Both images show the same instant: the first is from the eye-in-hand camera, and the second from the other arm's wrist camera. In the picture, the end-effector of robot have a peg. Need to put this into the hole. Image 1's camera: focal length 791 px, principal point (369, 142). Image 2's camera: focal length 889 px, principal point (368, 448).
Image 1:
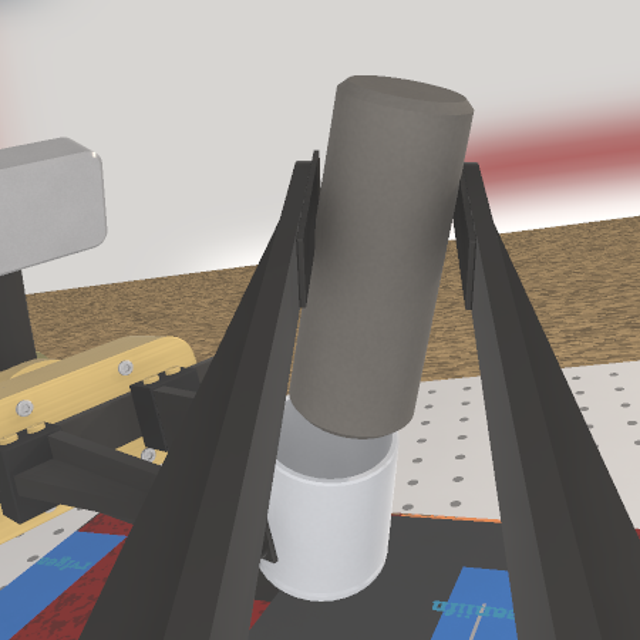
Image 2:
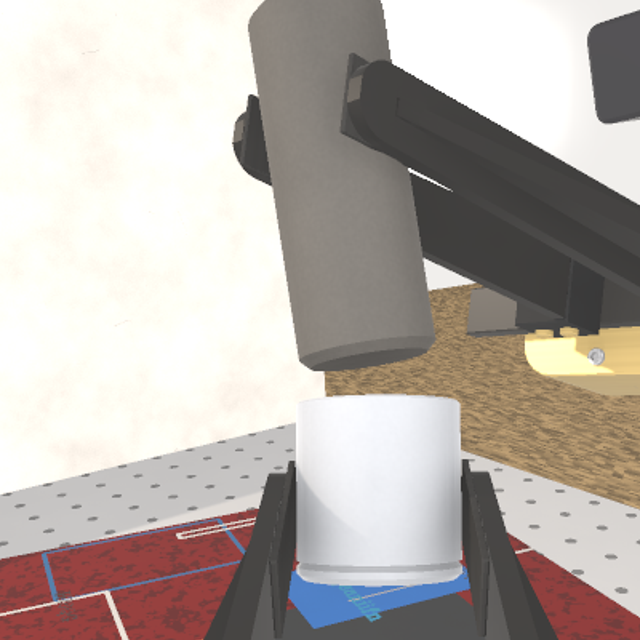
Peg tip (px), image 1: (350, 406)
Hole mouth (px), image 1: (328, 431)
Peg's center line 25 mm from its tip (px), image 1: (371, 286)
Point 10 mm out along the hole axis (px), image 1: (331, 389)
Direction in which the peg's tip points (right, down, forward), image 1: [-0.16, 0.96, 0.23]
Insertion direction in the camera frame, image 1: [-0.07, 0.94, 0.34]
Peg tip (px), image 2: (368, 360)
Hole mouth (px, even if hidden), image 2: (377, 403)
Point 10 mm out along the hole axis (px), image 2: (377, 344)
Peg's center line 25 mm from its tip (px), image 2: (347, 220)
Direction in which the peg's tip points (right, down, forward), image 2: [0.15, 0.99, -0.03]
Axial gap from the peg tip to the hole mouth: 7.9 mm
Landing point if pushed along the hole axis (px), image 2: (369, 405)
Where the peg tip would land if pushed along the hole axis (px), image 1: (348, 439)
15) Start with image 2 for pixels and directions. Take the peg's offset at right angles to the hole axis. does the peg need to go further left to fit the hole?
no
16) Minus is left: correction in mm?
1.5 mm
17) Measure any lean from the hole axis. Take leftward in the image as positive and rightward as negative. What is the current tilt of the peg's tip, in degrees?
-8°
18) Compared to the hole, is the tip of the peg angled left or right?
Right.
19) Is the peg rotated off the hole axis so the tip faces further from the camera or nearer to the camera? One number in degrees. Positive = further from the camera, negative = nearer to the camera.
1
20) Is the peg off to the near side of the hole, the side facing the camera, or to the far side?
far
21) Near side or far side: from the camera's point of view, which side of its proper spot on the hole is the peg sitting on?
Far side
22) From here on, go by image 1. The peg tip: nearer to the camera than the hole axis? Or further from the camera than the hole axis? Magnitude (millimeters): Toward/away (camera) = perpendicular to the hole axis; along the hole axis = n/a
1.8 mm nearer
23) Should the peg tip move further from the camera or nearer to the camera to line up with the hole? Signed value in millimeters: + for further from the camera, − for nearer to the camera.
1.8
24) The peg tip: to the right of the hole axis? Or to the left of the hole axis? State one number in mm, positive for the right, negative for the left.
3.9
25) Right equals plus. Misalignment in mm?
3.9 mm
